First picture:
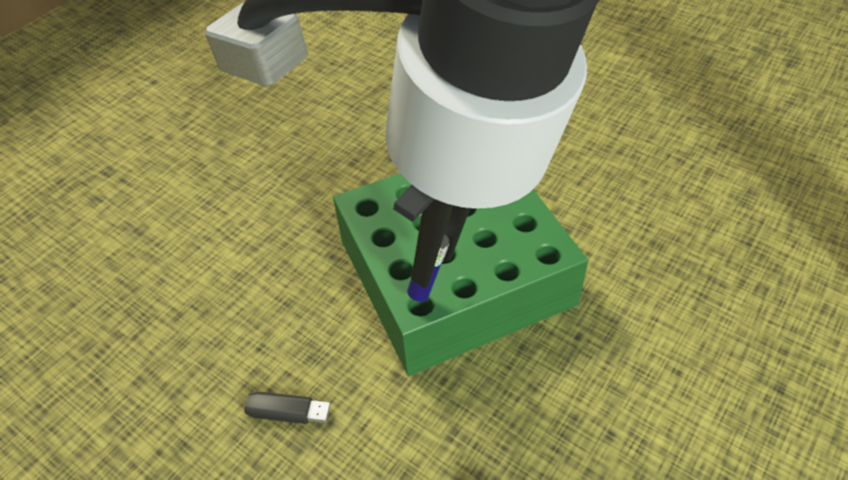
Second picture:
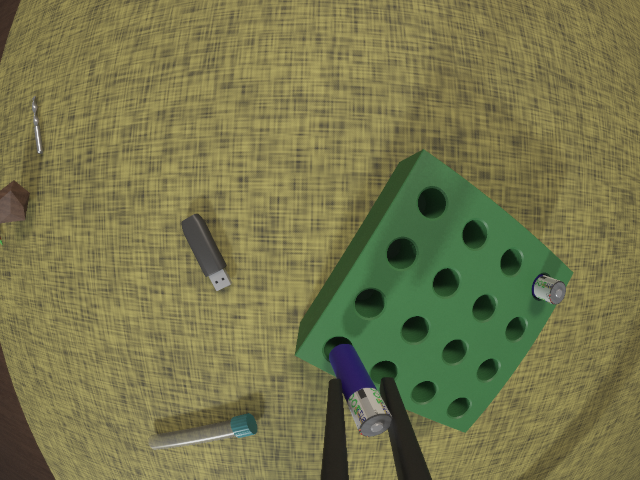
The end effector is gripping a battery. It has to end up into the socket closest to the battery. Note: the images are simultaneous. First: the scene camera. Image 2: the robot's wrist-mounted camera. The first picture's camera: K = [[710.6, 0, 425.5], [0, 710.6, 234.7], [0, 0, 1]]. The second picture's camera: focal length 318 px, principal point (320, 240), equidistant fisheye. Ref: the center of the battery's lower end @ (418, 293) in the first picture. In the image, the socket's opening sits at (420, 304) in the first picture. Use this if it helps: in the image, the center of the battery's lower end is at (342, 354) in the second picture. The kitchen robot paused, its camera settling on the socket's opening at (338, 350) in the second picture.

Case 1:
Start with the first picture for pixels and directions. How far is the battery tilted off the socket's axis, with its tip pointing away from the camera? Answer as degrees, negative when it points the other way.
-3
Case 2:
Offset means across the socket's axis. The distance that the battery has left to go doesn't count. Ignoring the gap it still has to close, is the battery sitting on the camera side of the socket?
No
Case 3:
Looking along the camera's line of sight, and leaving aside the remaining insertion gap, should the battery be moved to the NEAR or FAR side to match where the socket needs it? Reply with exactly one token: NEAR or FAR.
NEAR
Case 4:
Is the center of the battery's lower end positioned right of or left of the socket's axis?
Left
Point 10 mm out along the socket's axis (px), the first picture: (419, 295)
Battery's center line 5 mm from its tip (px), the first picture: (419, 288)
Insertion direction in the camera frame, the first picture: [0.04, 0.64, 0.76]
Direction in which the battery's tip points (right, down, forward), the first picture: [-0.23, 0.68, 0.70]
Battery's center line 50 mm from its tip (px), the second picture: (376, 426)
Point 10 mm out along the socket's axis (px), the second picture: (339, 358)
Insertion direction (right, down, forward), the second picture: [0.00, -0.11, 0.99]
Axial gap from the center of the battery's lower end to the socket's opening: 0.010 m
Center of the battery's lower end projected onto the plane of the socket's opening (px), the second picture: (341, 346)
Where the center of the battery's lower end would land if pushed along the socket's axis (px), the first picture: (418, 301)
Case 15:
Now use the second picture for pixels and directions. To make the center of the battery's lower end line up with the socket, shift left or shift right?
Left
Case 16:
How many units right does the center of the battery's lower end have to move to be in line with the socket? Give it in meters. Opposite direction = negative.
-0.002
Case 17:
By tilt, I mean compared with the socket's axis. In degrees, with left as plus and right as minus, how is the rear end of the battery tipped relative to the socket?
-11°
